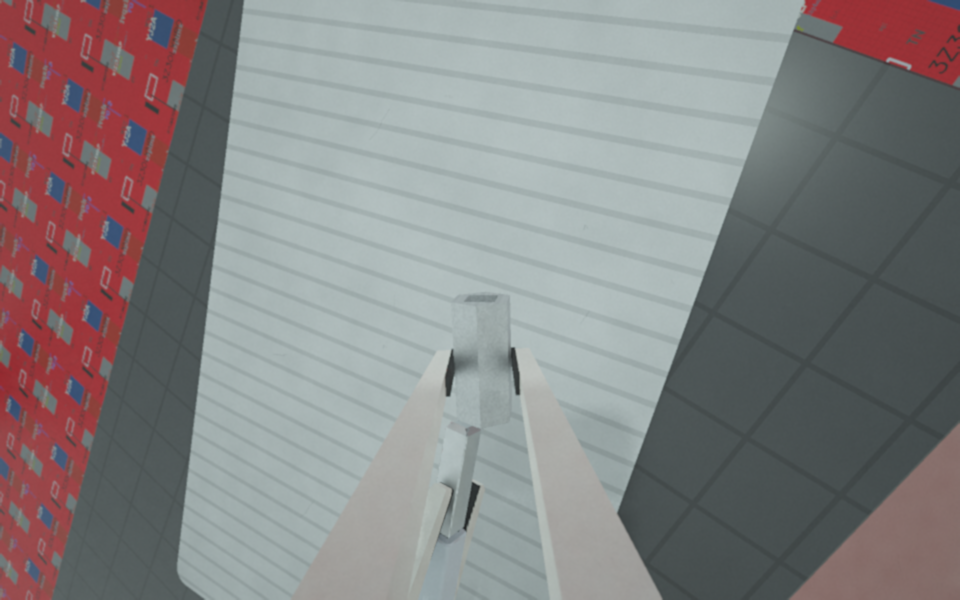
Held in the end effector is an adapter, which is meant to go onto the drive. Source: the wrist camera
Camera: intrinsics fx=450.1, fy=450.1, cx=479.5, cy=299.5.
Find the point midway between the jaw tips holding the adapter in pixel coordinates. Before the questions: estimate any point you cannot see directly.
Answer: (483, 356)

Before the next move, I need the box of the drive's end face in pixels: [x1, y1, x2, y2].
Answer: [449, 416, 479, 430]

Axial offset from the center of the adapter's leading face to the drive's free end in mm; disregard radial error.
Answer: 6 mm

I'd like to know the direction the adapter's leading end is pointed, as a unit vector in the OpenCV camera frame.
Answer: [0.03, 0.97, 0.23]

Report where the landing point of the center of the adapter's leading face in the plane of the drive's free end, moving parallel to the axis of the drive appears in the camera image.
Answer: (482, 430)

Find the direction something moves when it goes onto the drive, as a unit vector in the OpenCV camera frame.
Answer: [-0.17, 0.98, 0.13]

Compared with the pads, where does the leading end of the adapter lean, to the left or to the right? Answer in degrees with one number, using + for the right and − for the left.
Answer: 0

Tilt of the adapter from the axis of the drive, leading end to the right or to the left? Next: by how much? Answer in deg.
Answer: Right, 11°

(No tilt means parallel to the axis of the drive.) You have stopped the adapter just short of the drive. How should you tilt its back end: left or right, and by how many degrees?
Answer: Right, 11°

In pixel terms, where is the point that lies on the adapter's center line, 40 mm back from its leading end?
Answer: (481, 300)

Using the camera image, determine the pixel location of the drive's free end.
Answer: (464, 423)

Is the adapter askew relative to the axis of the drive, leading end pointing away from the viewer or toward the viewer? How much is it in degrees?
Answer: Away, 7°

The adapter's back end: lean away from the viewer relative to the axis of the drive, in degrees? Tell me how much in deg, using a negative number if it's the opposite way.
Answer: -7

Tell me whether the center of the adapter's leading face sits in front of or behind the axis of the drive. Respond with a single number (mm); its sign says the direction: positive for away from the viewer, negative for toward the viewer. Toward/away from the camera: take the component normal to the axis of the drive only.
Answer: -4

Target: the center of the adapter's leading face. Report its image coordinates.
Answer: (485, 414)

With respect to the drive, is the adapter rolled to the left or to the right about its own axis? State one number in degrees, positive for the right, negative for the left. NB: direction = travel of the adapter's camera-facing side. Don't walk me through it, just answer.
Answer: 25

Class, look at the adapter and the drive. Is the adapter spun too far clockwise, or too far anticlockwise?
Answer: anticlockwise

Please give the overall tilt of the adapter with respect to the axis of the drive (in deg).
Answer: 13°
